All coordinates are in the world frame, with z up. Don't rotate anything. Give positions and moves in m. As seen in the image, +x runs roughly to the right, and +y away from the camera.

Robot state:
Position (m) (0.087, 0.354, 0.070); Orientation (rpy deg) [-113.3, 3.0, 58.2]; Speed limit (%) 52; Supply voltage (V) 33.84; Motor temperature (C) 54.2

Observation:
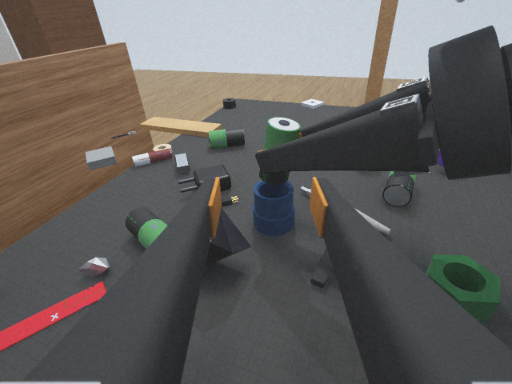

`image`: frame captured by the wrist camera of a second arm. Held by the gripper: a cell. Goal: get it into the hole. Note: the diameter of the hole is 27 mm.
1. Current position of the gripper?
(0.087, 0.354, 0.070)
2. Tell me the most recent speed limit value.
52%
